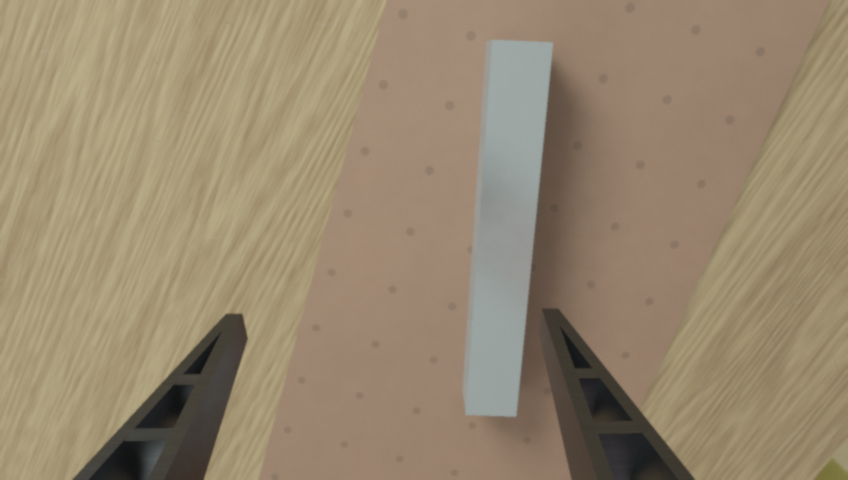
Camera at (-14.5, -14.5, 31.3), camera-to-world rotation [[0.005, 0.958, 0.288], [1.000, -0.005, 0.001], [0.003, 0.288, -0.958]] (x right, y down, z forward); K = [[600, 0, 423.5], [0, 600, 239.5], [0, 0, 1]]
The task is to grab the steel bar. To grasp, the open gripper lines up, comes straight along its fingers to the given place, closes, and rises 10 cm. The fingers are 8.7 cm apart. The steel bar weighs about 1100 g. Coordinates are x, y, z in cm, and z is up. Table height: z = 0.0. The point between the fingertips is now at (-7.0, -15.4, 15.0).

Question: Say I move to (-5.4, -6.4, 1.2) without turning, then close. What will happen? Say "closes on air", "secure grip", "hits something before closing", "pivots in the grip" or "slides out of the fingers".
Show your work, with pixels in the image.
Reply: Open fingertips: (494, 240) and (660, 237)
Their height above the table: 1.2 cm
Way in: a finger hits the steel bar at (491, 264).
Answer: hits something before closing
